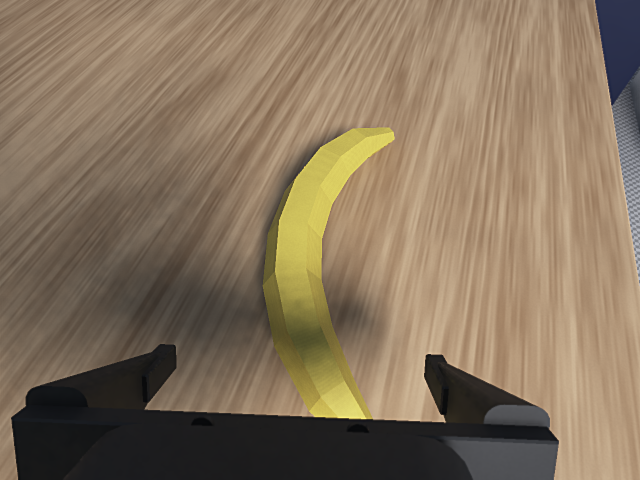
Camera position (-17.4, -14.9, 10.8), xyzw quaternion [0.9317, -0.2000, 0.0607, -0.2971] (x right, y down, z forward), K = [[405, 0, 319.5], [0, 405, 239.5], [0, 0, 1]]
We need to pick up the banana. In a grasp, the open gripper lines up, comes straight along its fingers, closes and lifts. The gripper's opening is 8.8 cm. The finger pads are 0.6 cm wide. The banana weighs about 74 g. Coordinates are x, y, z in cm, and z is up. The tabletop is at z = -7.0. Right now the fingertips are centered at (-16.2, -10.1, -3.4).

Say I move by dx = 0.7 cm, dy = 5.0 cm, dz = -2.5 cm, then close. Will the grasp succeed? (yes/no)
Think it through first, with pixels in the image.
Open fingertips: (183, 273) and (367, 279)
Their height above the table: 1.1 cm
Way in: clear.
The fingers overlap it by 2.0 cm from their tips.
Width at the pads: 2.7 cm
Once gripped, the pads press on it about 5° from head-on.
Weight: about 74 g
Center of mass: (317, 239)
The pads can hold that.
Answer: yes

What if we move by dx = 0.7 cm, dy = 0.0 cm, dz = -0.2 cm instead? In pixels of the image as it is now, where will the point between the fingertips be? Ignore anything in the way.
(317, 355)
